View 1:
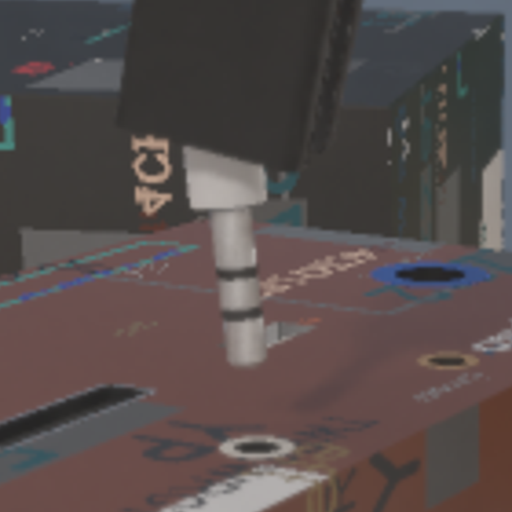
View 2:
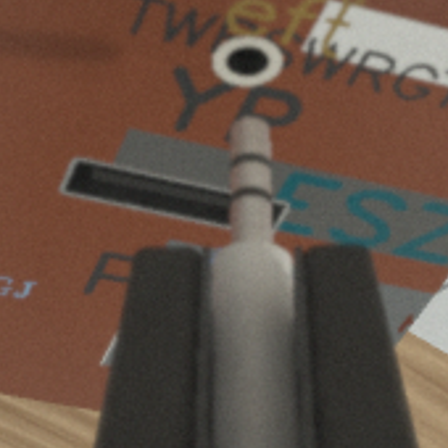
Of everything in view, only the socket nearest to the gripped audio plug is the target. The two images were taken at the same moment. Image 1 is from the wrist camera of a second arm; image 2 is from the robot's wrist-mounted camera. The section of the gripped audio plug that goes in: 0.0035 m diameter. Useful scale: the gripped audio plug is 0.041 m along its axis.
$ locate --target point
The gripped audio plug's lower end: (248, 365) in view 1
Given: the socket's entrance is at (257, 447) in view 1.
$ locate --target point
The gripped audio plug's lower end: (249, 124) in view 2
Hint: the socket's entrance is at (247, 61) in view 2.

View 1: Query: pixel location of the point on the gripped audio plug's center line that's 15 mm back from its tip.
(227, 190)
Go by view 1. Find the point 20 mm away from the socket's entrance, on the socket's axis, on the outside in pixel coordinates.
(248, 220)
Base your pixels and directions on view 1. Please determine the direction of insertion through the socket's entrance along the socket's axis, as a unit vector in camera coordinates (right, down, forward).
[-0.02, 0.91, 0.41]
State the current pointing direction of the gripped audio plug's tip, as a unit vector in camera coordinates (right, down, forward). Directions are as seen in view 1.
[0.06, 0.92, 0.39]
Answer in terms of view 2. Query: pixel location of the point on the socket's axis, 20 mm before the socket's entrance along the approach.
(254, 235)
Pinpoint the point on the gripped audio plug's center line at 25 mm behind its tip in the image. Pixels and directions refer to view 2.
(254, 388)
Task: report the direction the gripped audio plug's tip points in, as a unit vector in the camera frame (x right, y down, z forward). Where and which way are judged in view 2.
[0.01, -0.69, 0.73]
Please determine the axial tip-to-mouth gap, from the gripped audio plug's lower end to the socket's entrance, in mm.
7.4 mm
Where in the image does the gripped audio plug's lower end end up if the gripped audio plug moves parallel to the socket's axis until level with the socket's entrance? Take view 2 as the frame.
(247, 65)
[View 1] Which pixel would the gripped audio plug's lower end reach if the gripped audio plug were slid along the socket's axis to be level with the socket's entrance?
(251, 447)
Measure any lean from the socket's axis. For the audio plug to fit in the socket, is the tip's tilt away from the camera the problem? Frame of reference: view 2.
No
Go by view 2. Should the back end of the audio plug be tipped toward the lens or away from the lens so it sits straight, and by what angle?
Toward the lens, 5°
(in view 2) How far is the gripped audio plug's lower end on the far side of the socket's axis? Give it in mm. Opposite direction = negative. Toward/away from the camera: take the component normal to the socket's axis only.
0.5
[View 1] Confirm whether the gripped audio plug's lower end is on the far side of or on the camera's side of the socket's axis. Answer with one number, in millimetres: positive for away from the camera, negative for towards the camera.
0.1
